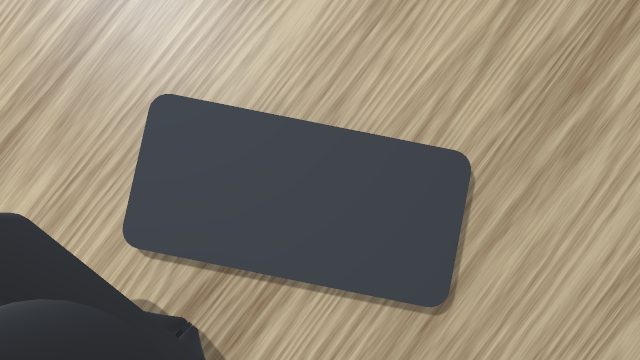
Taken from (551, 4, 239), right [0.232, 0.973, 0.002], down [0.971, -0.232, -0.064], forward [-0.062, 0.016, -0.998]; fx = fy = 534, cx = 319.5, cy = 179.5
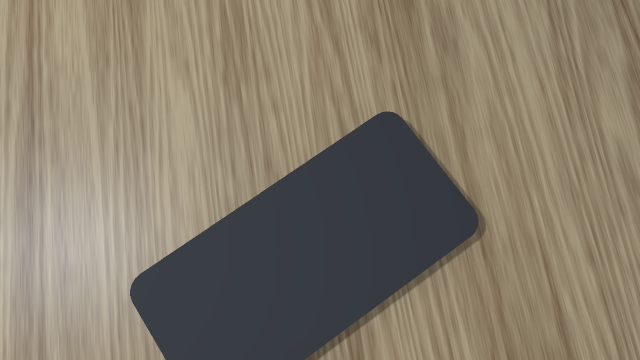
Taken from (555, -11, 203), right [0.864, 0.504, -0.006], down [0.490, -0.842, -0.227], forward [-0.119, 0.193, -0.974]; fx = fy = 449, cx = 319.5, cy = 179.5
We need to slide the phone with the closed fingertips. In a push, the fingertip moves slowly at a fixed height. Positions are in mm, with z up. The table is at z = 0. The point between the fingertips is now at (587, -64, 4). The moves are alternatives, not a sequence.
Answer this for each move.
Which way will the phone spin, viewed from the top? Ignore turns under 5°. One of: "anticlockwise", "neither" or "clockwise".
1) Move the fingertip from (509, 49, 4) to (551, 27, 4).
clockwise
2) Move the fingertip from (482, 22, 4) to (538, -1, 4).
neither
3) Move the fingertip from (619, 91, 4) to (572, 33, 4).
neither
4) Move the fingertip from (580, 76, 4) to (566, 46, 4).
neither
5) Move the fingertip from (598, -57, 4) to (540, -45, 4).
clockwise
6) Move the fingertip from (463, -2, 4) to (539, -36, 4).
anticlockwise
